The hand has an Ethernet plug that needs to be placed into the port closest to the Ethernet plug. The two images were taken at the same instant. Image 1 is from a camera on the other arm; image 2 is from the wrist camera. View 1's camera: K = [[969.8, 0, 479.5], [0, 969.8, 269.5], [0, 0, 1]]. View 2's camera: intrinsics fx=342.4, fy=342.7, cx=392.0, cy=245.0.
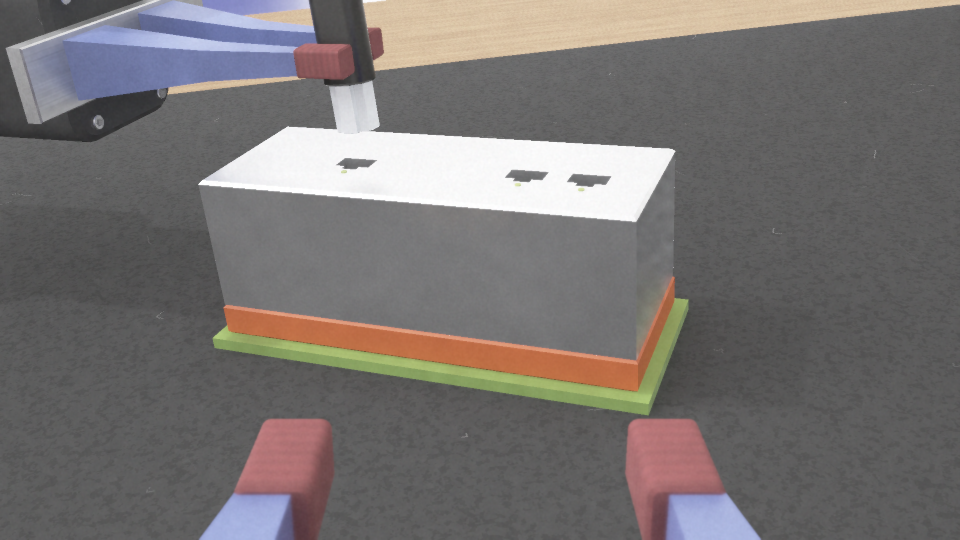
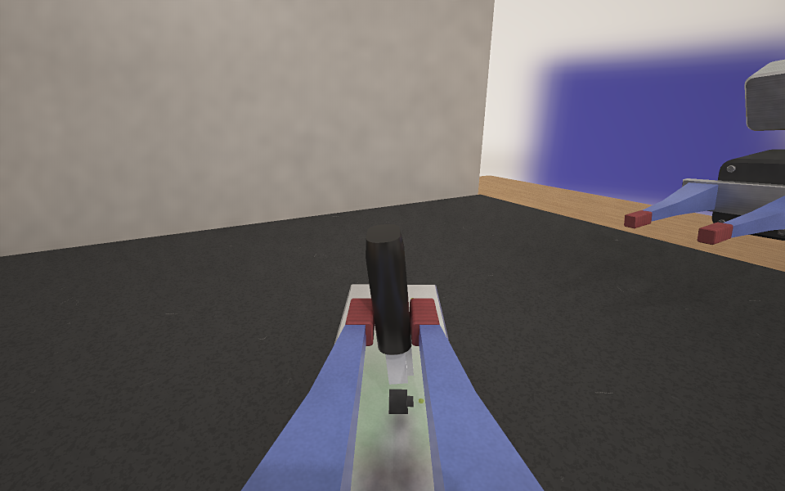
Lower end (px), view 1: [358, 129]
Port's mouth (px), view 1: [356, 162]
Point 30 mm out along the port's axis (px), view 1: [343, 70]
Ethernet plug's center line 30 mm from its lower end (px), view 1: [341, 33]
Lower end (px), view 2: [398, 371]
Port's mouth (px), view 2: [398, 401]
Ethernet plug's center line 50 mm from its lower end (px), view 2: [385, 248]
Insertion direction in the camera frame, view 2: [0.00, 0.94, 0.34]
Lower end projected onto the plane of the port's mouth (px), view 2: [398, 396]
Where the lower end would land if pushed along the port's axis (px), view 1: [363, 163]
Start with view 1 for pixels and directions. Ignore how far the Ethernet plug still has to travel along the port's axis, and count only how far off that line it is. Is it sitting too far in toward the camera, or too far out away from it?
Too far in toward the camera
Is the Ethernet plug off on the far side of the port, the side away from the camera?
No
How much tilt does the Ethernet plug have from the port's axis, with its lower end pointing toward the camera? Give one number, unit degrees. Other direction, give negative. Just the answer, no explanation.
7
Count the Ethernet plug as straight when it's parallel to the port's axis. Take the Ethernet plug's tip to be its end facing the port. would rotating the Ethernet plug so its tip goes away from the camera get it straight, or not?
yes
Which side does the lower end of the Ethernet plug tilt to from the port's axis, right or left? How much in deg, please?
Right, 2°
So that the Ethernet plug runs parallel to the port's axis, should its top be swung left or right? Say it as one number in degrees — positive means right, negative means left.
2
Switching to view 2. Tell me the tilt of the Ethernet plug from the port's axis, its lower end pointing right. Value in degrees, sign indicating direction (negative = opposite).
5
